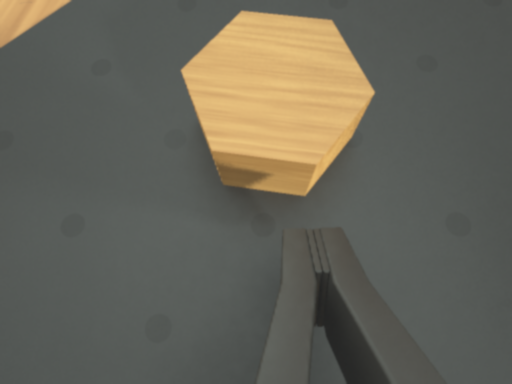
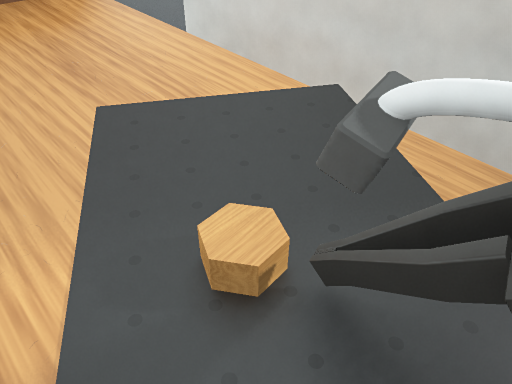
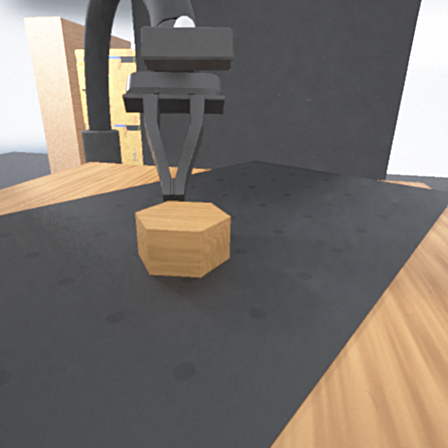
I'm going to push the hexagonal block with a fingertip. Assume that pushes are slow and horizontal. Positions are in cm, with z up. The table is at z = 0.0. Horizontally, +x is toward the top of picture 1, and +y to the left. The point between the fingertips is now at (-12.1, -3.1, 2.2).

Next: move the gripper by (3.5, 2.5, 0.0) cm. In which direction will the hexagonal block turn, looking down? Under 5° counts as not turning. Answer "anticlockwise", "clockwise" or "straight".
clockwise

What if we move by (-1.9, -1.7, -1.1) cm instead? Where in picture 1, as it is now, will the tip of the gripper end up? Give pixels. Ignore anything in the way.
(363, 323)

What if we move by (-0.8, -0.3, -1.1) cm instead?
(315, 284)

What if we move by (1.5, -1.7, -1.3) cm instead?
(351, 219)
